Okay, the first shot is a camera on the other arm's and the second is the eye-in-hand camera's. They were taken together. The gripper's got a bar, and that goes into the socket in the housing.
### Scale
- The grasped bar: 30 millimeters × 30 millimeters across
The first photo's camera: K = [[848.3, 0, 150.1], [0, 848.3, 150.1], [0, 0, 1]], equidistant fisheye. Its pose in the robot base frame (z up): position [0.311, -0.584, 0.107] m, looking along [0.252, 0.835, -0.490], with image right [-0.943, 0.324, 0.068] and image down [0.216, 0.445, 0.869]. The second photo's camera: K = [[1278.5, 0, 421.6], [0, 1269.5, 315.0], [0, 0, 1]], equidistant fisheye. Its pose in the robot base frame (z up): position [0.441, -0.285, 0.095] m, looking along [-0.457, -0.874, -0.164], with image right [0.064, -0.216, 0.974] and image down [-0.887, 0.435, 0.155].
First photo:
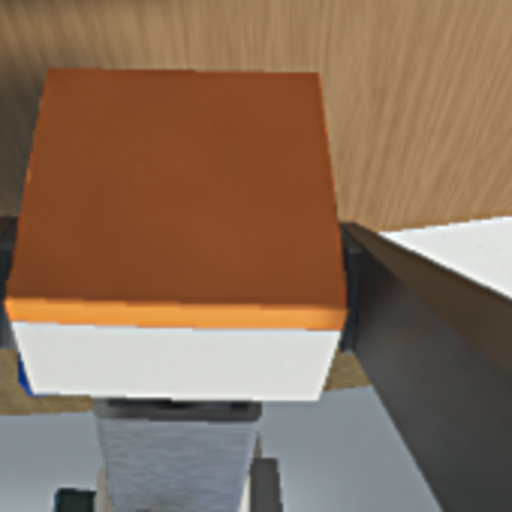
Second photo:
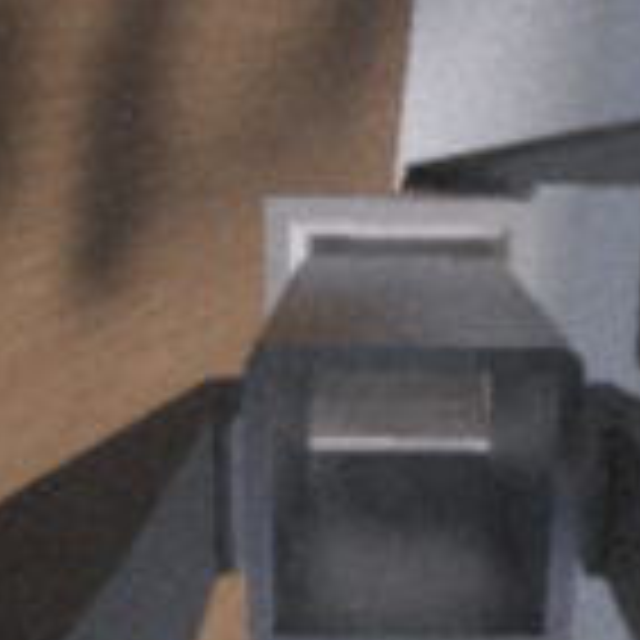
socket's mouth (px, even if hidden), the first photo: (179, 279)
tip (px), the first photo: (179, 347)
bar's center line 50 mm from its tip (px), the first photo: (177, 447)
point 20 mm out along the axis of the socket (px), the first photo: (178, 339)
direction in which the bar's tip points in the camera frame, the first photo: [-0.02, -0.67, -0.74]
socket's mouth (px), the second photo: (399, 333)
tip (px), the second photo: (401, 362)
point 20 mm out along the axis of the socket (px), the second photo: (401, 357)
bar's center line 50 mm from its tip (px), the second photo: (408, 458)
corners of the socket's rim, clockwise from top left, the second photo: (303, 236), (498, 239), (492, 427), (302, 424)
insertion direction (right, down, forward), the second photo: [-0.03, -0.16, 0.99]
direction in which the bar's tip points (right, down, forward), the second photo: [-0.03, -0.16, 0.99]
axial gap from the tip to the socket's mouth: 23.0 mm
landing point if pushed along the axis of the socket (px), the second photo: (399, 334)
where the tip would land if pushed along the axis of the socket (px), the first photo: (180, 279)
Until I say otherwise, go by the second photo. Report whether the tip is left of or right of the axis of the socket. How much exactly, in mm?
0.0 mm
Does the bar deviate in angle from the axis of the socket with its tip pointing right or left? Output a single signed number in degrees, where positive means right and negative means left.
0
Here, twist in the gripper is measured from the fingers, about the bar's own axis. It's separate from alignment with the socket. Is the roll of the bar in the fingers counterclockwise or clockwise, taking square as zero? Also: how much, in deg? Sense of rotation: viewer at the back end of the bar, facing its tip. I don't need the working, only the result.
0 degrees
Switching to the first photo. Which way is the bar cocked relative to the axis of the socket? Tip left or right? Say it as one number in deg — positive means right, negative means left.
0
